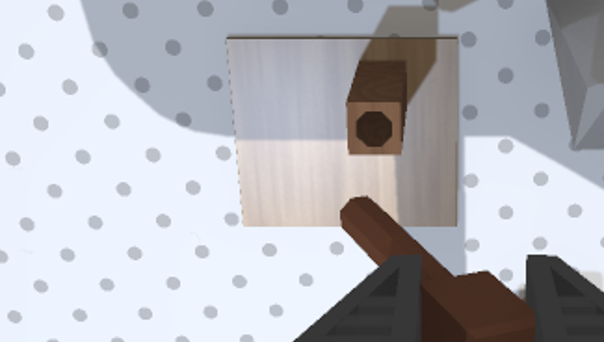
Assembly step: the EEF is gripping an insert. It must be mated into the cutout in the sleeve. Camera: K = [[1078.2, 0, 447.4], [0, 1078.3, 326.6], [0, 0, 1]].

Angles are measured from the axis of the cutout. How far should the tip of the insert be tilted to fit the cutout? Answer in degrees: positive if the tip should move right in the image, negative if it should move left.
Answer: +23°
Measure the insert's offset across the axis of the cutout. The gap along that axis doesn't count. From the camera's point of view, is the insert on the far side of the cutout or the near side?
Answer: The far side
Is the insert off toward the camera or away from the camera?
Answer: away from the camera
